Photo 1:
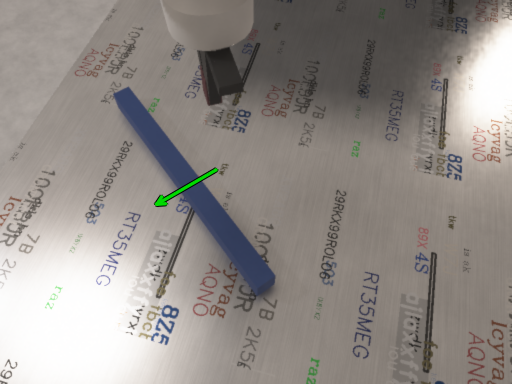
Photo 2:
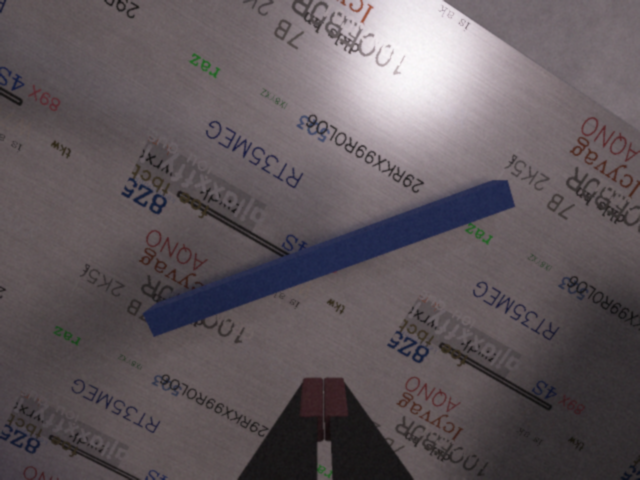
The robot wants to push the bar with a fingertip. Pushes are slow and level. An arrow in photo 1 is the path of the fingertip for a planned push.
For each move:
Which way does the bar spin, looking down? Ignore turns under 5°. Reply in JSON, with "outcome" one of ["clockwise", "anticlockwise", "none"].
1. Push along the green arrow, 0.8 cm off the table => {"outcome": "clockwise"}
